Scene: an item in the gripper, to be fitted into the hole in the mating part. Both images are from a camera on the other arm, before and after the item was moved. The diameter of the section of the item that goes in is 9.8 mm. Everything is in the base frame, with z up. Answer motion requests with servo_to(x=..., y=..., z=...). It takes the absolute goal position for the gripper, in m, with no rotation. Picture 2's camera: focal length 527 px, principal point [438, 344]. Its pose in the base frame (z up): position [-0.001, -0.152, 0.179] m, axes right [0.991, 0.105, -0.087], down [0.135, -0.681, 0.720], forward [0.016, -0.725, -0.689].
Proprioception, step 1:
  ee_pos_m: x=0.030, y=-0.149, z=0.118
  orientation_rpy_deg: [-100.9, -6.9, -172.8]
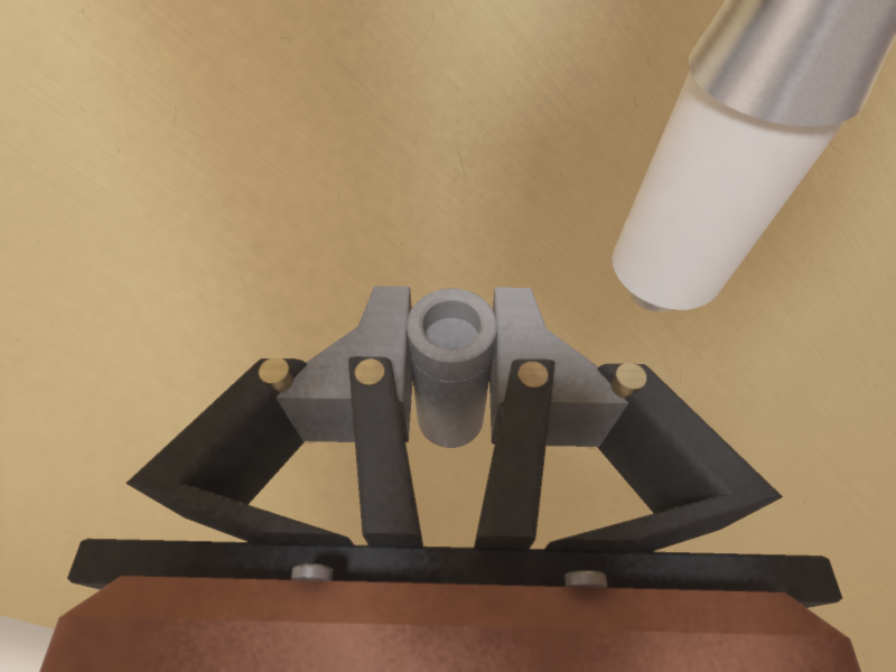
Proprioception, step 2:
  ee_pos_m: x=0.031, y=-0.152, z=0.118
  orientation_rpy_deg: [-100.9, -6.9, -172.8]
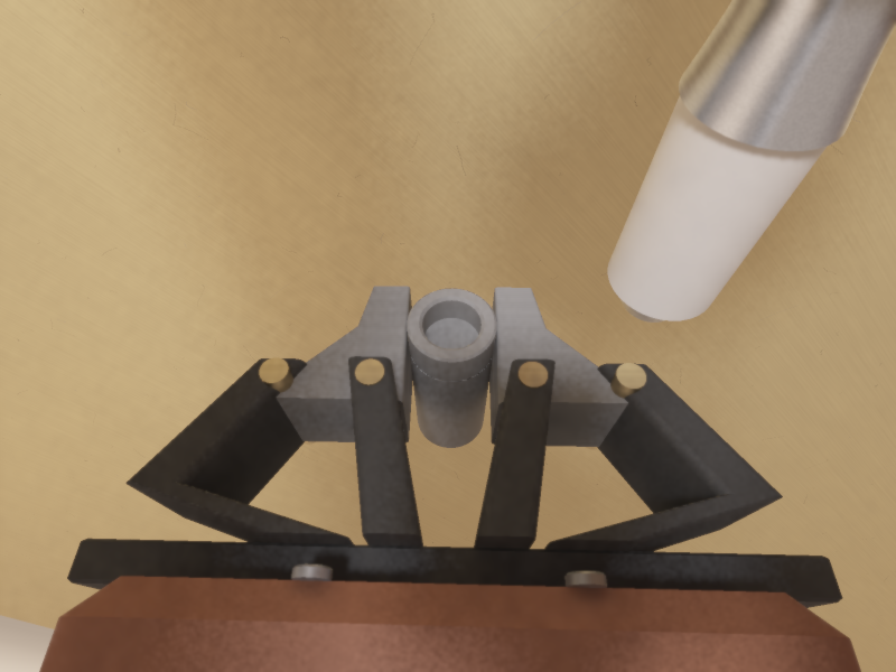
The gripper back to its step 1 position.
servo_to(x=0.030, y=-0.149, z=0.118)
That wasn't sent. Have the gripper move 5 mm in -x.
servo_to(x=0.026, y=-0.152, z=0.118)
